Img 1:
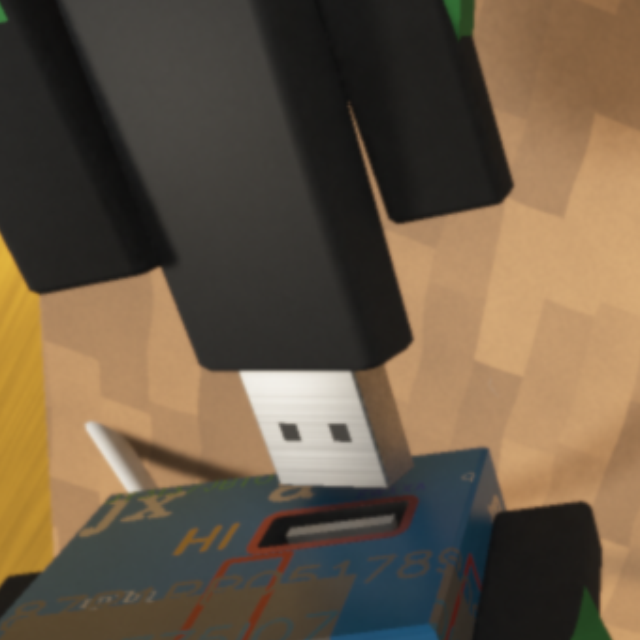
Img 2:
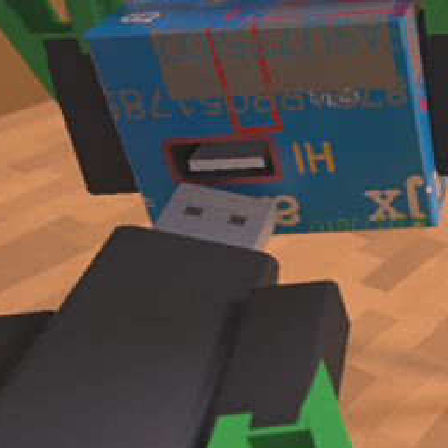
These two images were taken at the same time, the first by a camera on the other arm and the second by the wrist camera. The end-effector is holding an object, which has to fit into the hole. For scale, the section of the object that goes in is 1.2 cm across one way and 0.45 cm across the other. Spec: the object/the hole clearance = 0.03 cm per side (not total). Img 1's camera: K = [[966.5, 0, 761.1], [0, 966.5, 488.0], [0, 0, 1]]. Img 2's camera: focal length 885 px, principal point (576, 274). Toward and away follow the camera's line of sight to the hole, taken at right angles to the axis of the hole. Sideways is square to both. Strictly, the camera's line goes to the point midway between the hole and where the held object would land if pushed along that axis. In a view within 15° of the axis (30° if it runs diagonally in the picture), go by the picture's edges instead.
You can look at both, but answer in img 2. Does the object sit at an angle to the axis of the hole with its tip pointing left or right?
left
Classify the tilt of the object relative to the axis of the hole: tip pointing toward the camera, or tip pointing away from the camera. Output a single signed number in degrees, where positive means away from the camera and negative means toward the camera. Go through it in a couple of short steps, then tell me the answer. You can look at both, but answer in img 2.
If it were straight, the object would be seen about 35° from end-on
It's seen about 38° from end-on
Its back end leans 38 - 35 = 3° away from the camera, so its tip points toward the camera
Final answer: -3
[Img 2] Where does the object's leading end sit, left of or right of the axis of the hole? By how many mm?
right, 3.7 mm
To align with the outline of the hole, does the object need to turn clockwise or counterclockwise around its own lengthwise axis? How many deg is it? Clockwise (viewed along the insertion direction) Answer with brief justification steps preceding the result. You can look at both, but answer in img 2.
Across its tip, its midline runs from (180, 195) to (275, 215)
Matched to the hole, that would run from (183, 207) to (274, 203)
So it's rolled about 18° clockwise
Final answer: counterclockwise, 18°
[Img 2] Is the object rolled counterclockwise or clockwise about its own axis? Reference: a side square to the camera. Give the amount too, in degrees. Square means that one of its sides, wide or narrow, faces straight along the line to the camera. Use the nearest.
counterclockwise, 19°
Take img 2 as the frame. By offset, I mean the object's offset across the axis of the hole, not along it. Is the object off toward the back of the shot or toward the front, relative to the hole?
Toward the back
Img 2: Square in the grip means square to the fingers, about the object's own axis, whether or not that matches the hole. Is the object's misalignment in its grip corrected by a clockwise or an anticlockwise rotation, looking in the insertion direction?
Anticlockwise
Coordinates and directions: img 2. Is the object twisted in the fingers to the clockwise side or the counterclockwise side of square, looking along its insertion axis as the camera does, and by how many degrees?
the clockwise side, 20 degrees
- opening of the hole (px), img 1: (334, 524)
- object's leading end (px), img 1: (348, 476)
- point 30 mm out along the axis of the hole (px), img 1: (202, 193)
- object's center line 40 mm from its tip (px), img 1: (192, 10)
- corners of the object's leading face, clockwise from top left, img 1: (279, 486), (309, 464), (416, 467), (390, 489)
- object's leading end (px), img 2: (228, 205)
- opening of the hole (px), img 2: (222, 160)
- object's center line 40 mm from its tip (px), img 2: (102, 437)
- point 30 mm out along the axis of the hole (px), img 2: (126, 291)
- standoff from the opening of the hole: 1.6 mm
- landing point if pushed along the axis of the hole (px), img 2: (232, 199)
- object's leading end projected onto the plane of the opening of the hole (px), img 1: (353, 490)
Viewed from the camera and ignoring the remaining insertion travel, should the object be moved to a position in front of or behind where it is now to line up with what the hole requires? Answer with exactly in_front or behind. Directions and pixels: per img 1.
in_front
